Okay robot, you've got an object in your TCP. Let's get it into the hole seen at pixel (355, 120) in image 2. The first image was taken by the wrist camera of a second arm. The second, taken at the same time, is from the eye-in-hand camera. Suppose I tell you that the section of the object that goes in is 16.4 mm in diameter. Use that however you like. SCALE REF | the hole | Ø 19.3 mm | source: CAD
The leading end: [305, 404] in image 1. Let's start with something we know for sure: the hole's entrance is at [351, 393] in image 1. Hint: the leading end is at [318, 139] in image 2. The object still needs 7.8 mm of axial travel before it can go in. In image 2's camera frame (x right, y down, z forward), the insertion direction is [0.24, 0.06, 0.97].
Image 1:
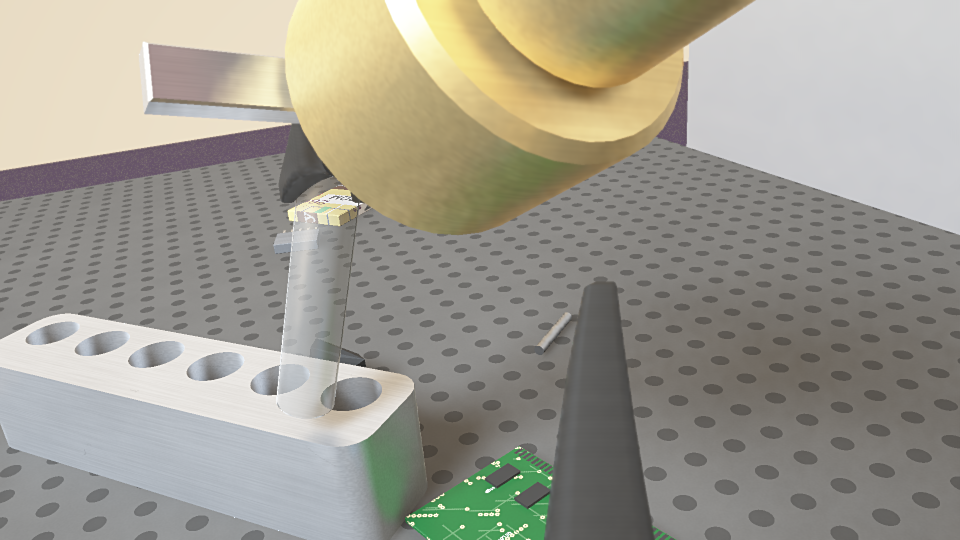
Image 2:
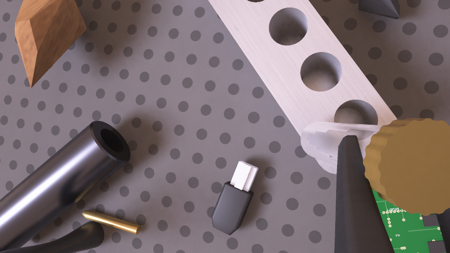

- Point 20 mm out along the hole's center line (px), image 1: [341, 337]
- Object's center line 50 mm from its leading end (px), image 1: [323, 243]
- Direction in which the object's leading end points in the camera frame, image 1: [-0.17, 0.93, 0.33]
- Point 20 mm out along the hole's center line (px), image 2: [362, 116]
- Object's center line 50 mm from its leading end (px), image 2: [364, 151]
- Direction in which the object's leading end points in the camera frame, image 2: [0.00, -0.03, 1.00]
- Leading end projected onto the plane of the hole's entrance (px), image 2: [317, 139]
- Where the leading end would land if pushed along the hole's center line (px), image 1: [309, 427]

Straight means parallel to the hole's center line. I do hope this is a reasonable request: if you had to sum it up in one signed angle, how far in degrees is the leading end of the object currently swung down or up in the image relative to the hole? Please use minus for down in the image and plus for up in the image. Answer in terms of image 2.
+5°

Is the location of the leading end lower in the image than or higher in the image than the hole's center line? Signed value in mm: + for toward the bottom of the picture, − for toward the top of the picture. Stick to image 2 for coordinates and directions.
9.2

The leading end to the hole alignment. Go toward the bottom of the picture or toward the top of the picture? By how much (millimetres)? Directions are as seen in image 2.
Up, 9.2 mm

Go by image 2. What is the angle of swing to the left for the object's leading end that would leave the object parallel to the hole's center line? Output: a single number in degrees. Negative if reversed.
-14

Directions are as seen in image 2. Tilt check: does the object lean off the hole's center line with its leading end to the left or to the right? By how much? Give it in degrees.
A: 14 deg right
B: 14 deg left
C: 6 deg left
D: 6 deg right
B

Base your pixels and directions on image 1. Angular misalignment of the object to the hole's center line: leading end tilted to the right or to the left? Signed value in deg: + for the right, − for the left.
-15

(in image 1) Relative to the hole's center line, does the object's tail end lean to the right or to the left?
Right
